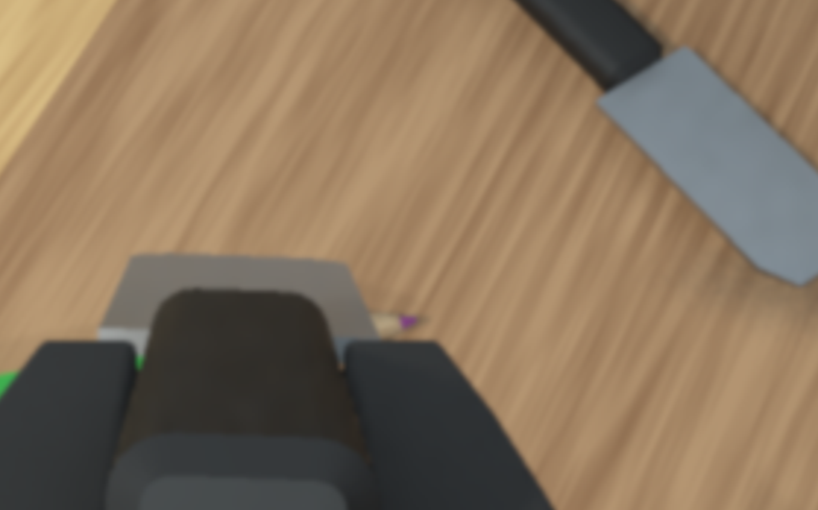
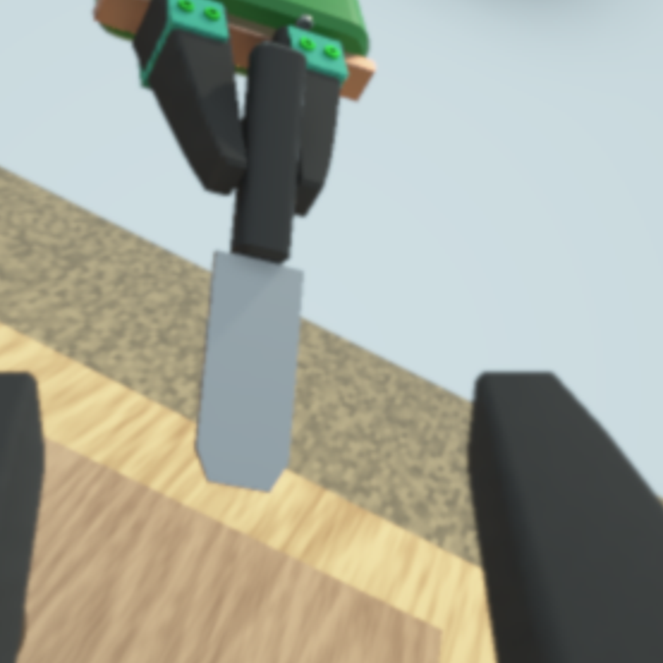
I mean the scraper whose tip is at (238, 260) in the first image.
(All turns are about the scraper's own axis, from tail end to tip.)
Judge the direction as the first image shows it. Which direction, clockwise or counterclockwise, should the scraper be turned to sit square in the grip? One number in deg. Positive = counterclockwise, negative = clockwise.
2
